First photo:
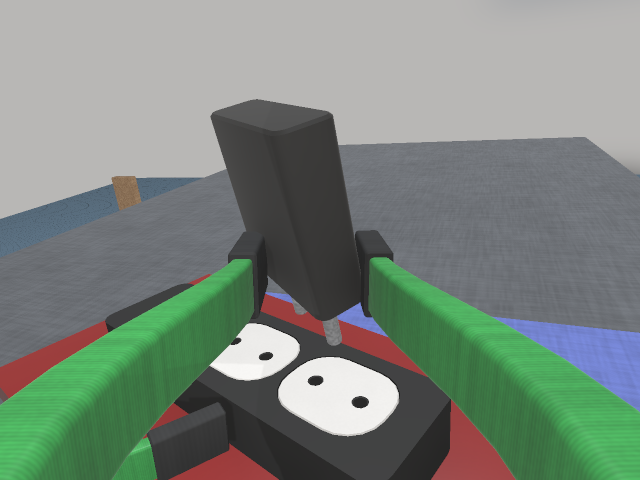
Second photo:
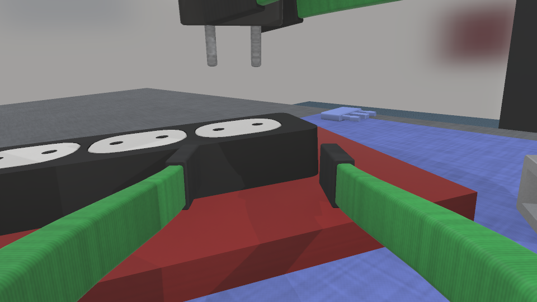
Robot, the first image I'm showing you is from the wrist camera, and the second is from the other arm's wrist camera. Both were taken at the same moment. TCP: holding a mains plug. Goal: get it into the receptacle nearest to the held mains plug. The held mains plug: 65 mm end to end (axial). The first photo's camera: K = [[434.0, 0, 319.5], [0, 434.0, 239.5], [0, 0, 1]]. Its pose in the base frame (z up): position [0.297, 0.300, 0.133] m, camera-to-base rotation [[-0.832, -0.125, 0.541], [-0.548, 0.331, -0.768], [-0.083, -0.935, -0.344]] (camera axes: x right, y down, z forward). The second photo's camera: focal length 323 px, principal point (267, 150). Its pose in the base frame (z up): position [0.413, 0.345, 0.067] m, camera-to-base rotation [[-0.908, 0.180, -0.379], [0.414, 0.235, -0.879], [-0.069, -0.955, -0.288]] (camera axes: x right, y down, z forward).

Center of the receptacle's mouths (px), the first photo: (337, 390)
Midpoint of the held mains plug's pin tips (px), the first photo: (317, 325)
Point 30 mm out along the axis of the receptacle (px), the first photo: (330, 312)
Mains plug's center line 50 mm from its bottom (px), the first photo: (278, 172)
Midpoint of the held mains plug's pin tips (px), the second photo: (234, 65)
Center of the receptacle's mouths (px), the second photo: (238, 126)
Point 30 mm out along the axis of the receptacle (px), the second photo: (231, 61)
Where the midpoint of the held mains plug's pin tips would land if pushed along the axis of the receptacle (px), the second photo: (240, 129)
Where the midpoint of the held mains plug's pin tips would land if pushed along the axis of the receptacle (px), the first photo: (325, 400)
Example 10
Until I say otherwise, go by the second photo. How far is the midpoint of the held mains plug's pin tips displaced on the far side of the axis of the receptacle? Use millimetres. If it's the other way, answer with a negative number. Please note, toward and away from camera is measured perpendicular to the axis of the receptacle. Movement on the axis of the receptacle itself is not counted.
-5.9
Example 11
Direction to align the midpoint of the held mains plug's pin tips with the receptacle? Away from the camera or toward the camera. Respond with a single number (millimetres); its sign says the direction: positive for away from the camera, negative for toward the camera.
5.9
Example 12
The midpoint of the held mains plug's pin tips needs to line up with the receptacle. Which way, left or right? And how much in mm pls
Left, 0.8 mm
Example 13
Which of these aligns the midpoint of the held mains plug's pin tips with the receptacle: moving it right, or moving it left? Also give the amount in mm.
Left, 0.8 mm
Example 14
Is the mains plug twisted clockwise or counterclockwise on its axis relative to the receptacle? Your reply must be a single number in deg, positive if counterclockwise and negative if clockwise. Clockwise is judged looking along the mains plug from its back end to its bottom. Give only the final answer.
-18.6
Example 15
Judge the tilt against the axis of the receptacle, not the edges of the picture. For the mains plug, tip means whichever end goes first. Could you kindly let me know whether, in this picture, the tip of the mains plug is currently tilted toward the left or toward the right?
The tip is tilted toward the left.
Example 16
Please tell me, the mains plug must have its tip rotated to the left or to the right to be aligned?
To the right.
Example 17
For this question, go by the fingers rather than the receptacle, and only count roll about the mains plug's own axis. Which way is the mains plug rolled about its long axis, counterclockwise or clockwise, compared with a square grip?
Counterclockwise
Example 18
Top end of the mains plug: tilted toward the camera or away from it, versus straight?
Toward
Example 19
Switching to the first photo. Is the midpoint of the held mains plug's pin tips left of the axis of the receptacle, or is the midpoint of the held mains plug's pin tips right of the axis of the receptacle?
Left
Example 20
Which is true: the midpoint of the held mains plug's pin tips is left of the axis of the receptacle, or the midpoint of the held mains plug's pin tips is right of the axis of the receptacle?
Left
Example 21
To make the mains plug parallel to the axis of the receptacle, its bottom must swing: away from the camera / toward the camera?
Toward
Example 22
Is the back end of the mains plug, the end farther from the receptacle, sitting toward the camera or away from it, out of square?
Toward the camera
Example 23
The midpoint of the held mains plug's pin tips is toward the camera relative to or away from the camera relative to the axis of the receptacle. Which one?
Toward
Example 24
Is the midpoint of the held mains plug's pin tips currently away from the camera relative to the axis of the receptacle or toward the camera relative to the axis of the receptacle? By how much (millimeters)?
Toward, 4.1 mm
